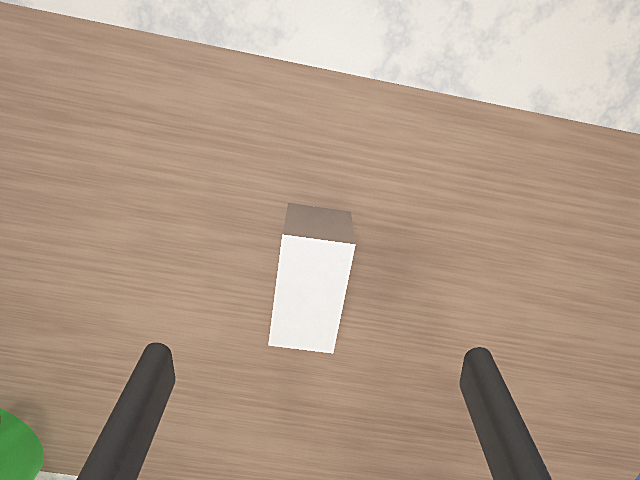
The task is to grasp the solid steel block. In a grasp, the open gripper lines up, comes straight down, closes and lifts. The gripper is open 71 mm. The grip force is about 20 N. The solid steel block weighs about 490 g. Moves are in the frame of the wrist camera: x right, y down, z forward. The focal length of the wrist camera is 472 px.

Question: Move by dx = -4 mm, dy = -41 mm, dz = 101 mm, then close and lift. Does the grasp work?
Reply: Yes.

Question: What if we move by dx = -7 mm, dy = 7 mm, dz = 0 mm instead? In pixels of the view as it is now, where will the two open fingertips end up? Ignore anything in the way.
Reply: (145, 392) and (432, 396)

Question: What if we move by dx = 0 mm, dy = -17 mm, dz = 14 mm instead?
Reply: (188, 289) and (445, 293)

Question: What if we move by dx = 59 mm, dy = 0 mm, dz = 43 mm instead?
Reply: (388, 331) and (598, 334)

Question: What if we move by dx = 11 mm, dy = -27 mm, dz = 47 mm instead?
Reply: (249, 250) and (453, 253)

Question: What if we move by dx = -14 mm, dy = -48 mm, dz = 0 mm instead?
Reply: (118, 172) and (404, 176)

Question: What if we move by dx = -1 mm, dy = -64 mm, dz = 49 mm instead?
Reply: (214, 146) and (416, 149)

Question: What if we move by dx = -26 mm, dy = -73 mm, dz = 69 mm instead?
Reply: (163, 133) and (343, 136)
